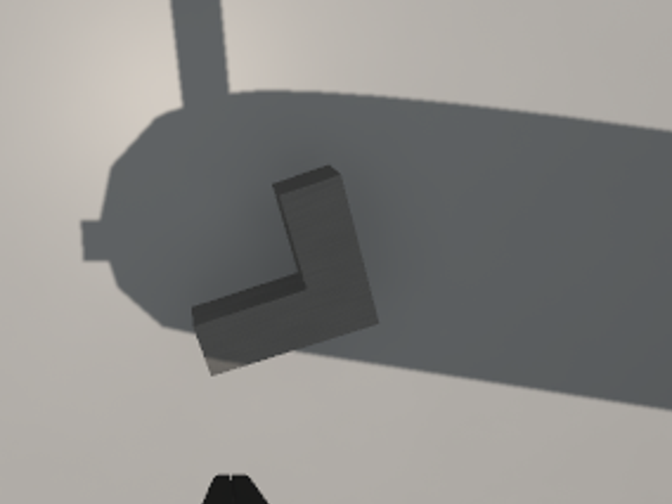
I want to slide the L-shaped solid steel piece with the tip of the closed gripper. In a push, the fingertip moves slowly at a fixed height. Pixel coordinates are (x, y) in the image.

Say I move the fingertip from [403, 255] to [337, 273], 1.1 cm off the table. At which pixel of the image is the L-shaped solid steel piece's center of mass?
[294, 284]

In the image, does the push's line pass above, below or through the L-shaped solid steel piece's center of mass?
Through it

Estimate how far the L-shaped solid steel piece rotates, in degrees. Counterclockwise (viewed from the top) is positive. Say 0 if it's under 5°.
0
